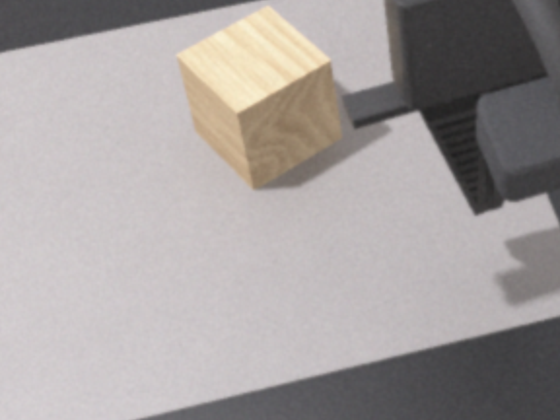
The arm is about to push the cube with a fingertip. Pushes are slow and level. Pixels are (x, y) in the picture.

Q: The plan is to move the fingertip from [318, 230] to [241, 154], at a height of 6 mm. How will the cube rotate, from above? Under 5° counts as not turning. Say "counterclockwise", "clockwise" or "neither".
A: clockwise
